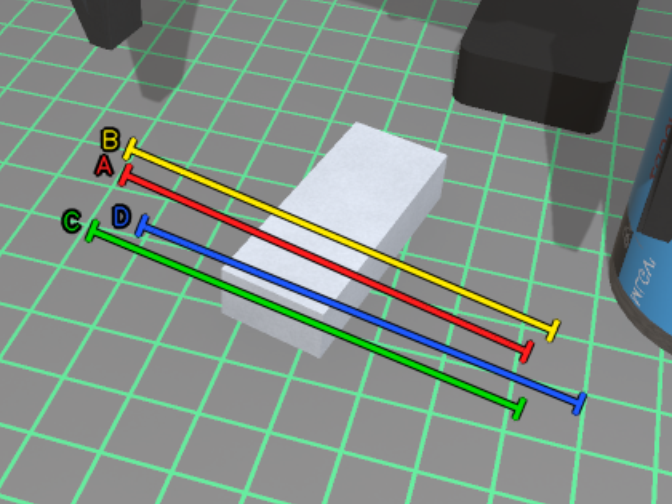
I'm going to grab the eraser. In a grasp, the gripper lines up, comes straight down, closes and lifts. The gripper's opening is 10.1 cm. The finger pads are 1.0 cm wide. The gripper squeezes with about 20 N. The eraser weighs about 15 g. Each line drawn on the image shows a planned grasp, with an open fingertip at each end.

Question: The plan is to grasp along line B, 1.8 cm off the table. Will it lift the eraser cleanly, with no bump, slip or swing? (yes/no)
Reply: no
